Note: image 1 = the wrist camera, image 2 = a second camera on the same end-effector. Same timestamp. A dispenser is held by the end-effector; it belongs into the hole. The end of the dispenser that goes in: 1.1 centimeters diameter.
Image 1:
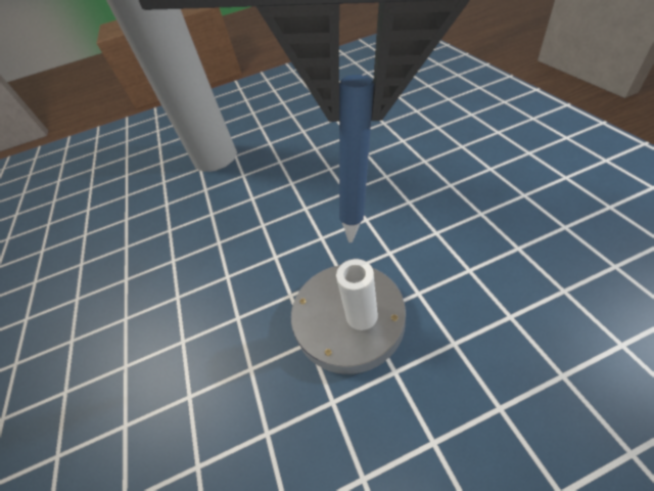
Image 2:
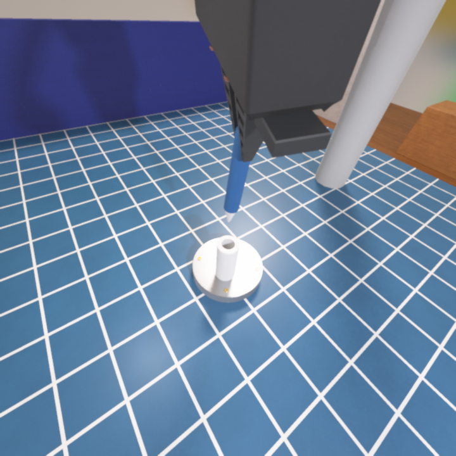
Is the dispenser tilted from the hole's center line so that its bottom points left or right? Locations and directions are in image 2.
Left
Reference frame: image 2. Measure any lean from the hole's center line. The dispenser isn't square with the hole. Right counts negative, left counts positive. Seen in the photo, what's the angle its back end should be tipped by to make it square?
3°
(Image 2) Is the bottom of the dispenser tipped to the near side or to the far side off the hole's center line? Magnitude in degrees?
7 degrees to the far side
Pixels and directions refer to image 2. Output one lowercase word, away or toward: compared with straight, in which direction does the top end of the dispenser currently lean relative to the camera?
toward
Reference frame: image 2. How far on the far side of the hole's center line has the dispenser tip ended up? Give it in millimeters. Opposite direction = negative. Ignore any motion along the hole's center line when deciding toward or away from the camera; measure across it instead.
-1.7
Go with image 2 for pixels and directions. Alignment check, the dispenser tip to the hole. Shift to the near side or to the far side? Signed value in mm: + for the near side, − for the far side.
-1.7
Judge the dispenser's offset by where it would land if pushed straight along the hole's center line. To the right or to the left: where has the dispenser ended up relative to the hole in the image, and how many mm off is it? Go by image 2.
To the left, 2.2 mm
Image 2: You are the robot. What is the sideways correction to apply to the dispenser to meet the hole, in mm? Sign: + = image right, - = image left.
+2.2 mm
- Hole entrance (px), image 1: [354, 273]
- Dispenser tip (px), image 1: [350, 241]
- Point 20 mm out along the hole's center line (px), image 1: [351, 254]
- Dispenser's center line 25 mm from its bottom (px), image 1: [351, 208]
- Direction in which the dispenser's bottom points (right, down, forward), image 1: [0.03, 0.66, 0.75]
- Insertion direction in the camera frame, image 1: [0.16, 0.64, 0.75]
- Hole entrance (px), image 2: [228, 244]
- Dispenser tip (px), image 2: [228, 221]
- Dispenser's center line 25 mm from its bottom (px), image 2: [232, 202]
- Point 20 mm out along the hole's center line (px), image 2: [229, 231]
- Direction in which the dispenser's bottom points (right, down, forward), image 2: [-0.11, 0.57, 0.82]
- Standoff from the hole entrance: 35.1 mm
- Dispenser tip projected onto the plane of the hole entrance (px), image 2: [226, 245]
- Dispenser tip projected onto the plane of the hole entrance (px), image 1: [356, 276]
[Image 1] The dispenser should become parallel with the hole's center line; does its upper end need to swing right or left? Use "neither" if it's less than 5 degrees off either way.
Left
